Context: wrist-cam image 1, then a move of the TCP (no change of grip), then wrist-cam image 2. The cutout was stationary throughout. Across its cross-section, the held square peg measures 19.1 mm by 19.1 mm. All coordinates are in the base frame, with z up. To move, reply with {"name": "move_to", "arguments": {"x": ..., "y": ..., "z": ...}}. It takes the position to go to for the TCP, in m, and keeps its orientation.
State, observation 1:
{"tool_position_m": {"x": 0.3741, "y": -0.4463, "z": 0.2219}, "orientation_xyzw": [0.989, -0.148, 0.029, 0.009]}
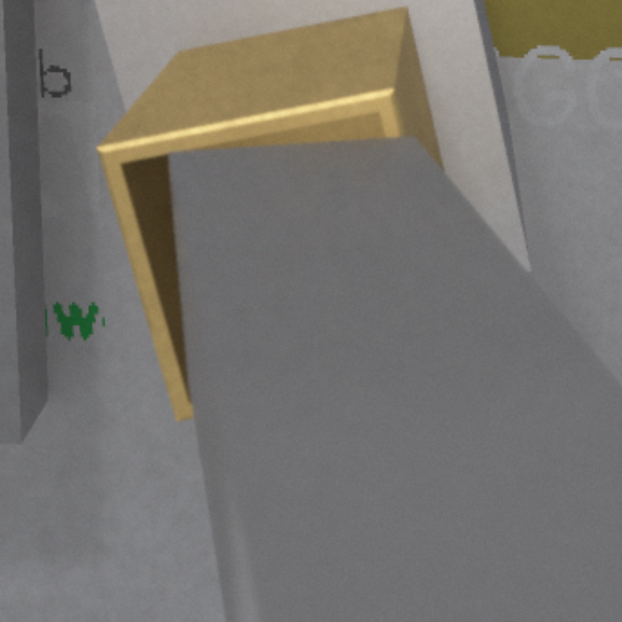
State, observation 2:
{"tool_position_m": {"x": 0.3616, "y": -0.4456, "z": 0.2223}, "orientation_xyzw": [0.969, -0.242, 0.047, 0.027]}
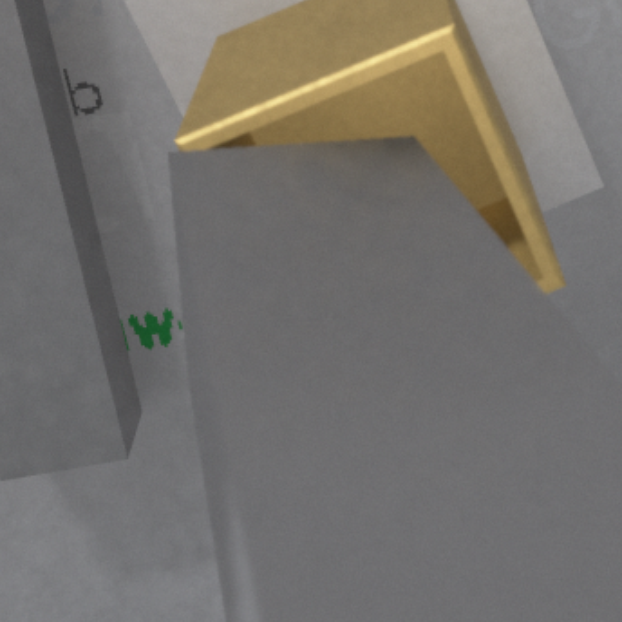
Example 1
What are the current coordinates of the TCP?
{"x": 0.3616, "y": -0.4456, "z": 0.2223}
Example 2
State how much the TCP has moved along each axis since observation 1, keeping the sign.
{"x": -0.0125, "y": 0.0007, "z": 0.0004}
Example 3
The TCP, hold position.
{"name": "move_to", "arguments": {"x": 0.3616, "y": -0.4456, "z": 0.2223}}
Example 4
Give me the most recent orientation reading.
[0.969, -0.242, 0.047, 0.027]
